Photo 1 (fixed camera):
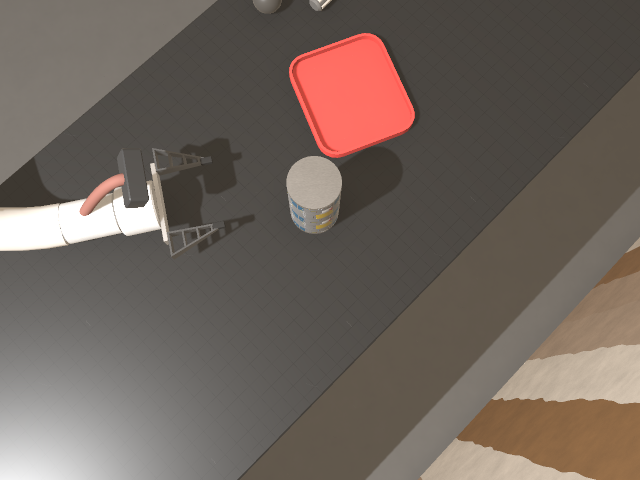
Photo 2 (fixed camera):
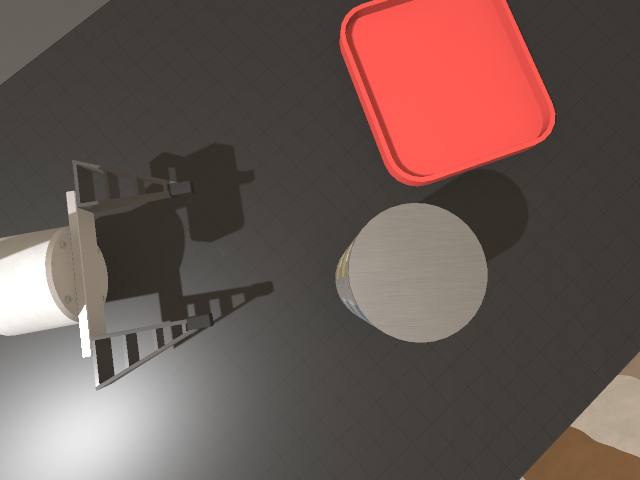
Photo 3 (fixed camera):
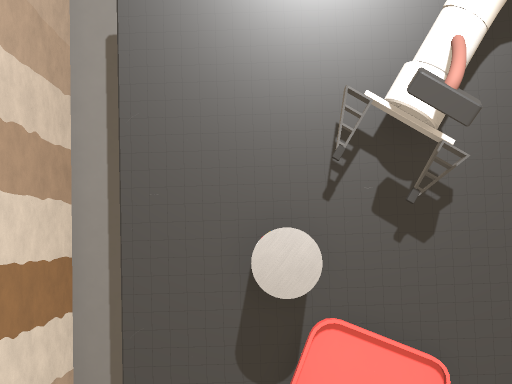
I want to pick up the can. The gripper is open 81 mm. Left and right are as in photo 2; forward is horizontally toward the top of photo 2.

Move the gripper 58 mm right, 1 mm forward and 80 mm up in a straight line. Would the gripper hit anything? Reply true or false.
false
